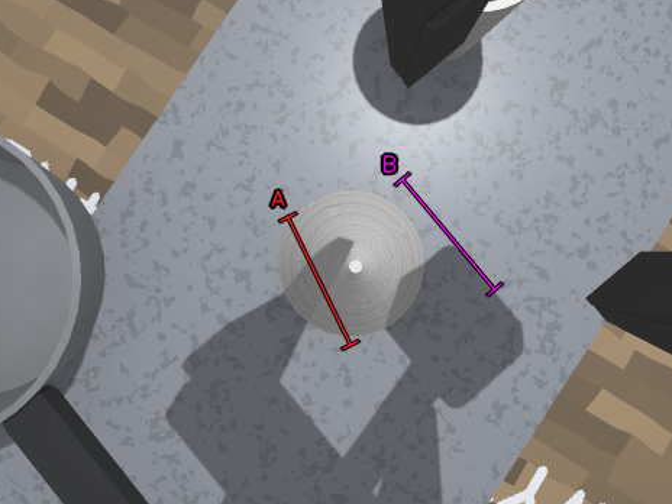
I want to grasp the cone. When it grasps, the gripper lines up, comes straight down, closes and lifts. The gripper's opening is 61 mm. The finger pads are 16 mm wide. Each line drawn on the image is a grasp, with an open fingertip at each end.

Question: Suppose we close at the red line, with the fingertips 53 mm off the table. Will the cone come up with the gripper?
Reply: No.
